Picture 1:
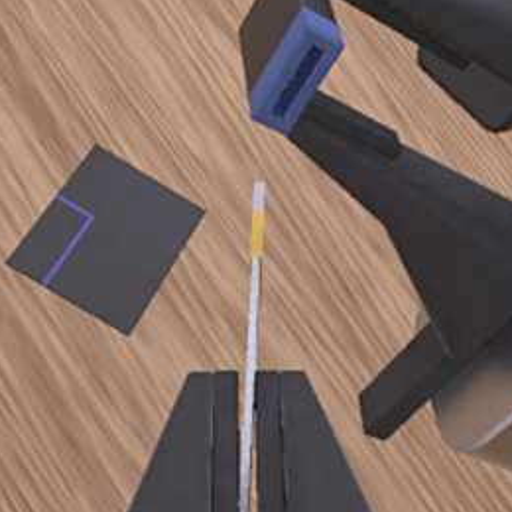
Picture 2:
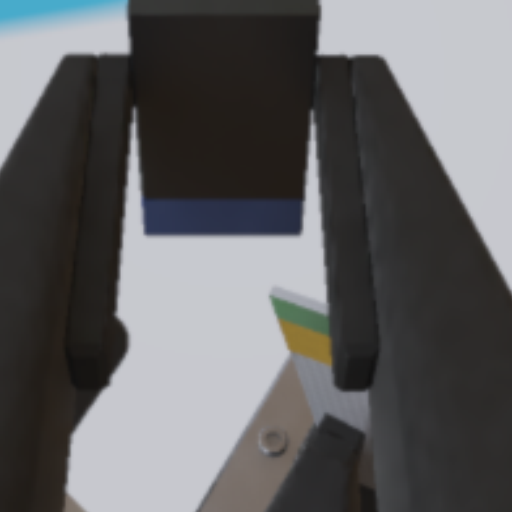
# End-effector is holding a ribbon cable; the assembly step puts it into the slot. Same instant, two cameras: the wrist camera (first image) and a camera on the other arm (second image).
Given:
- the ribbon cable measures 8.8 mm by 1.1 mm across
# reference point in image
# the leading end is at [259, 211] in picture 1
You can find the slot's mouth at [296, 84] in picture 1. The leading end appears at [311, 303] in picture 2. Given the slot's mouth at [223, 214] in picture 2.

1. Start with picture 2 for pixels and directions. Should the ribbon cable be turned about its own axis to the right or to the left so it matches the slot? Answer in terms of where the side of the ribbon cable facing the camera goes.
Right

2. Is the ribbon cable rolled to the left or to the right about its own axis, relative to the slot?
Left

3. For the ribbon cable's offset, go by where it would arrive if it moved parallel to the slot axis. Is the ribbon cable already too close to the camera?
No

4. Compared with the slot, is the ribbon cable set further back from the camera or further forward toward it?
Further back

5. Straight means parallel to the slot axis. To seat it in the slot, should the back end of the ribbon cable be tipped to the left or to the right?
left

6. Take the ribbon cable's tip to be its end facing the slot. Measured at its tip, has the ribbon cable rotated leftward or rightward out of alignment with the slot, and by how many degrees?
Leftward, 13°

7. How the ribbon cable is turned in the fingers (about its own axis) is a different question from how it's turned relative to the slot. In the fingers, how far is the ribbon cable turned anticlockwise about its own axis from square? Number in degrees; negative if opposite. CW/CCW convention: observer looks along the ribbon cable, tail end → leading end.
0
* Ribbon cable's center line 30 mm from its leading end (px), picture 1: [247, 462]
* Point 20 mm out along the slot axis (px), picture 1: [319, 183]
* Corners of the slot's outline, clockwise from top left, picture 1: [312, 46], [325, 53], [281, 120], [269, 114]
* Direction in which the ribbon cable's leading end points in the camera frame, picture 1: [0.05, -0.86, 0.51]
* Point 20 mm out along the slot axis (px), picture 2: [222, 346]
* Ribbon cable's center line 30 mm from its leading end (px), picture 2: [357, 453]
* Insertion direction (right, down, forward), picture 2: [0.01, -0.73, -0.69]
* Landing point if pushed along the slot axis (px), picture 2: [322, 199]
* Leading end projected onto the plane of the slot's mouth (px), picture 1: [249, 136]

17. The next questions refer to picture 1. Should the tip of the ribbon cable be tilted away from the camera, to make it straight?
Yes

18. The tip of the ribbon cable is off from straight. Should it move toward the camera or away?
away
